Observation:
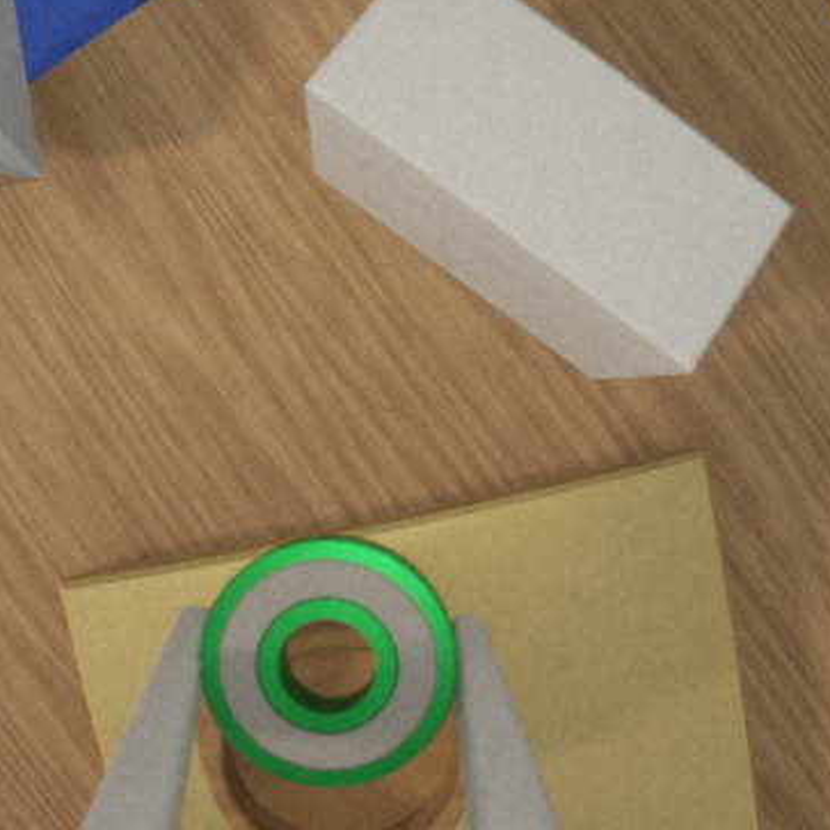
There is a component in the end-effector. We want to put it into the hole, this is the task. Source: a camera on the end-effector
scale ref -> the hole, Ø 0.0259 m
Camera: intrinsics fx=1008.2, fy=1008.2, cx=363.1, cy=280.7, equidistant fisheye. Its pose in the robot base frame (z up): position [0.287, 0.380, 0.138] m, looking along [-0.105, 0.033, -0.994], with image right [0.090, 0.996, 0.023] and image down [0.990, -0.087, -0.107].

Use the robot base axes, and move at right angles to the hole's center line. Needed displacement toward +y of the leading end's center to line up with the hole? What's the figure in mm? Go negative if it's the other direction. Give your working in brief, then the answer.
Move to the right ≈ 1.0 mm, along [0.10, 1.00, 0.00]
Move further from the camera ≈ 13.5 mm, along [1.00, -0.10, 0.00]
y: 1.0 × 1.0 + 13.5 × -0.1 = -0.4 mm
Final answer: -0.4

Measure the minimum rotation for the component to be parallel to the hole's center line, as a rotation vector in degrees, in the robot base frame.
[-3, 5, 0]

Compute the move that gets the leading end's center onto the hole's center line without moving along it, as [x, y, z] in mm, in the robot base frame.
[13.5, -0.3, 0.0]

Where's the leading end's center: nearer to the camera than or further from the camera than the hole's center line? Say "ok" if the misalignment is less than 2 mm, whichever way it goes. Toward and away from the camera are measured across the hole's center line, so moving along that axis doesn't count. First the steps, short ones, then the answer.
Leading end at (332,652), hole at (342,761)
Gap along the axis ≈ 3.3 mm
Pushed straight in, it lands at (333,644)
Its miss has a component of 116.3 px nearer to the camera
Scale that way ≈ 8.65 px/mm
Offset = 116.3 / 8.65 = 13.4 mm
Final answer: Nearer

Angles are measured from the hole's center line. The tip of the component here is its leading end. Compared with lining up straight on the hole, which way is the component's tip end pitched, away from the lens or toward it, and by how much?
Away from the lens, 5°

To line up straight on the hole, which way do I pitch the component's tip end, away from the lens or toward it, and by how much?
Toward the lens, 5°

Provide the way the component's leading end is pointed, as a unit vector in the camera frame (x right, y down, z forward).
[0.05, 0.19, 0.98]
